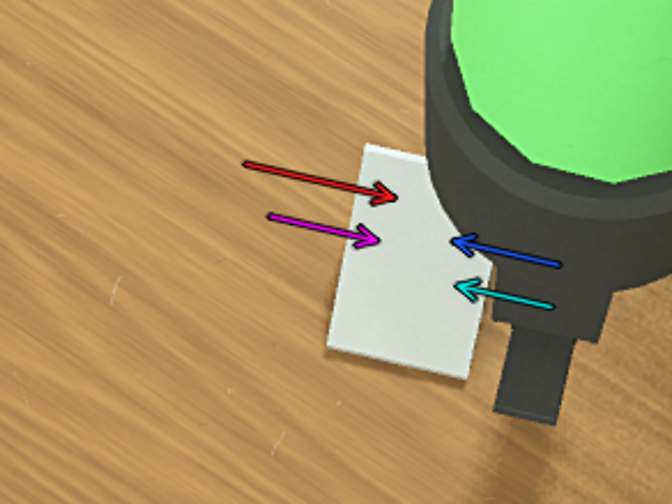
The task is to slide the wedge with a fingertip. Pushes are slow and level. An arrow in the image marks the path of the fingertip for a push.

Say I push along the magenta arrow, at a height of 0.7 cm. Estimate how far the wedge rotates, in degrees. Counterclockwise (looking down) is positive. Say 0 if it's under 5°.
0
